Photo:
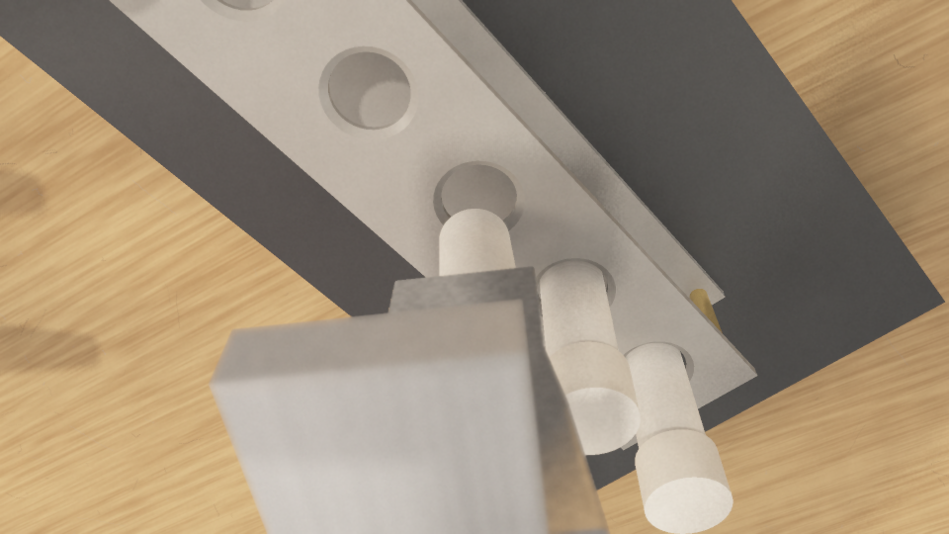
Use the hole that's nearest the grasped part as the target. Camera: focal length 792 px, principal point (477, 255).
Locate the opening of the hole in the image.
(479, 201)

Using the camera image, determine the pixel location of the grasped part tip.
(474, 239)

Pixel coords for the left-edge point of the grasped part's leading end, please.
(442, 239)

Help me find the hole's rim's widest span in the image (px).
76

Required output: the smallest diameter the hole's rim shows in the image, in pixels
66

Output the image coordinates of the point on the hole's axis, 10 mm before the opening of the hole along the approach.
(478, 226)

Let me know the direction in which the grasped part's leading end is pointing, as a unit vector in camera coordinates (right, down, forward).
[-0.05, -0.45, 0.89]

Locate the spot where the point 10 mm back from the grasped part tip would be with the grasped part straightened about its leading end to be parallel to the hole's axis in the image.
(473, 265)

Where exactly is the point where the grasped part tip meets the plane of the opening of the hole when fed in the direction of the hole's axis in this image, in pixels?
(474, 227)

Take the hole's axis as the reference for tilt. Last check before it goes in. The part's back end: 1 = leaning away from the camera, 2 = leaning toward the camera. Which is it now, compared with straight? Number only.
2

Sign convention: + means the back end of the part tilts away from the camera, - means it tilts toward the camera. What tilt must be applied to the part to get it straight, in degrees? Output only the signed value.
+7.6

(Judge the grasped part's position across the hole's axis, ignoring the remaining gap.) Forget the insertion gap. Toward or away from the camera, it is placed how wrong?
Too far away from the camera

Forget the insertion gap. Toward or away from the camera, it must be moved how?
Toward the camera

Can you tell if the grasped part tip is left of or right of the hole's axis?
Left

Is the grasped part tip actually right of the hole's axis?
No

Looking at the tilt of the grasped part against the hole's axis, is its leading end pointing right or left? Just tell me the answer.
Left

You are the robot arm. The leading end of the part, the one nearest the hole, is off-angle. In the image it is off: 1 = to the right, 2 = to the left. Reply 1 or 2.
2

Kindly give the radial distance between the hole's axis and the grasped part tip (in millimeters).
6.5
